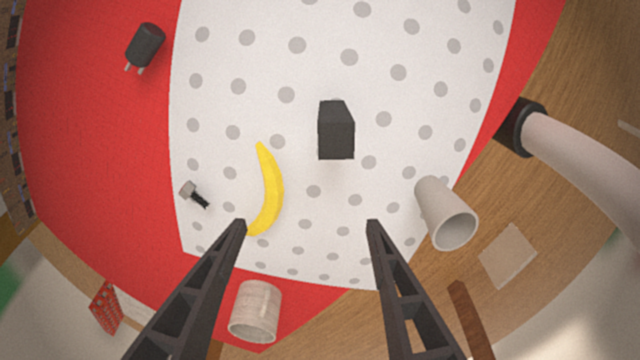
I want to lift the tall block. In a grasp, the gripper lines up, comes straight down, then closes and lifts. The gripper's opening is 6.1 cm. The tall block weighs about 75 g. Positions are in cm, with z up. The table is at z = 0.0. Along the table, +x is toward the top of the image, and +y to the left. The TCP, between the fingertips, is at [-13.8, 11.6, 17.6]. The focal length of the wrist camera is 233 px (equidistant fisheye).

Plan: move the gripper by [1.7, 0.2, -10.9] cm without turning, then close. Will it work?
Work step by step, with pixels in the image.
Open fingertips: [277, 130] and [346, 130]
Their height above the table: 6.8 cm
Way in: a finger hits the tall block at [350, 148].
Answer: No

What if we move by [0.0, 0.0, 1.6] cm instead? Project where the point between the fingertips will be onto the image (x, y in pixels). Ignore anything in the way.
[302, 248]

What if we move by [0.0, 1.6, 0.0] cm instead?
[273, 225]

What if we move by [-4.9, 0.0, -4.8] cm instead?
[311, 234]

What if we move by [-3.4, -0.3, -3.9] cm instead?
[314, 227]
